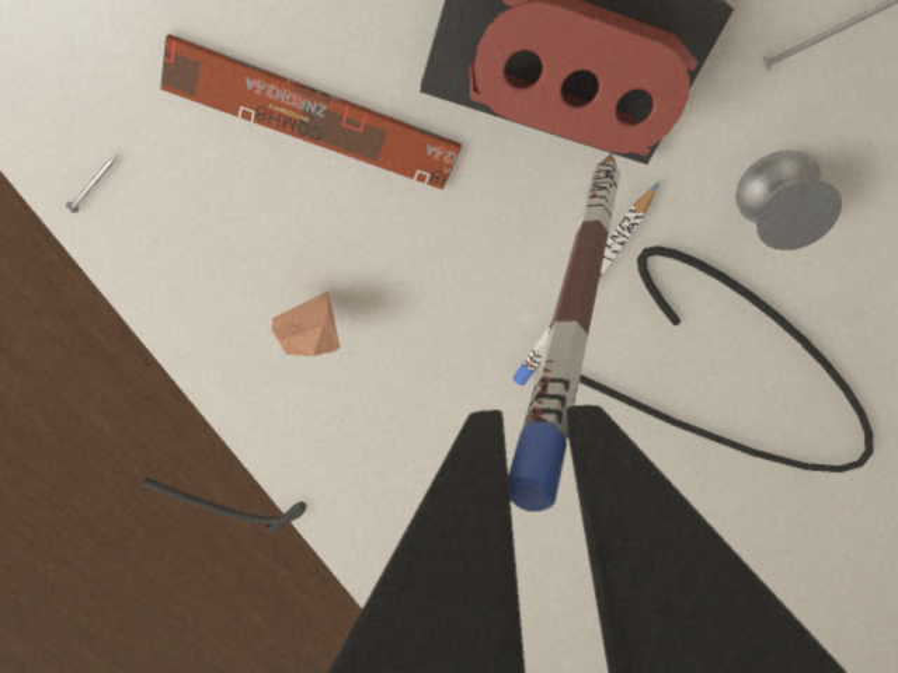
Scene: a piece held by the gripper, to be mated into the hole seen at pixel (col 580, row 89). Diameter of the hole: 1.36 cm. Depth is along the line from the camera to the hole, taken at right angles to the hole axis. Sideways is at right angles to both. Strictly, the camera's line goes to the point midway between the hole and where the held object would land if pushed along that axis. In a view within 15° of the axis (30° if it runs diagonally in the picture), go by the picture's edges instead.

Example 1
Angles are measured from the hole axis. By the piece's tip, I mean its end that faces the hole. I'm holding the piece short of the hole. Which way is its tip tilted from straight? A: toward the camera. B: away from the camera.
B

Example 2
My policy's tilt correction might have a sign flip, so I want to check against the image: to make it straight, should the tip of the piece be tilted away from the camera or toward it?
The tip should be tilted toward the camera.

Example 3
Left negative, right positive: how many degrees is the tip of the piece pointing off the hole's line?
13°

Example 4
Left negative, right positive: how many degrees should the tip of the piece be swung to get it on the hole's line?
-13°

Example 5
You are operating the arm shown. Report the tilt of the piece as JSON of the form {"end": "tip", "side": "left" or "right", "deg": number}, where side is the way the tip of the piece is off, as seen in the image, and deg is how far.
{"end": "tip", "side": "right", "deg": 13}

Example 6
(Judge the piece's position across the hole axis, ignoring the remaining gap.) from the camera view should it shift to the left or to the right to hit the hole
to the left

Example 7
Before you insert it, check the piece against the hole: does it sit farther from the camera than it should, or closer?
Farther
